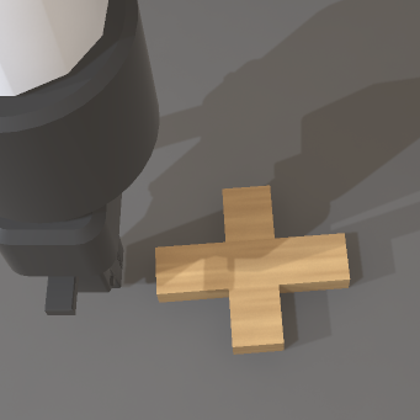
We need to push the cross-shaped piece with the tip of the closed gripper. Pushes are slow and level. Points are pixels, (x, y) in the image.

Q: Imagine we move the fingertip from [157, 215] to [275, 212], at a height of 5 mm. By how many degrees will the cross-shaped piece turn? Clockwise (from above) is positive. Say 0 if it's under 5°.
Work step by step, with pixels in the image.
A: In the image, it goes mostly right.
The center of mass is at [252, 267].
The push's line passes above the center of mass.
Pushing right, above the center of mass, turns it clockwise.
Answer: 37
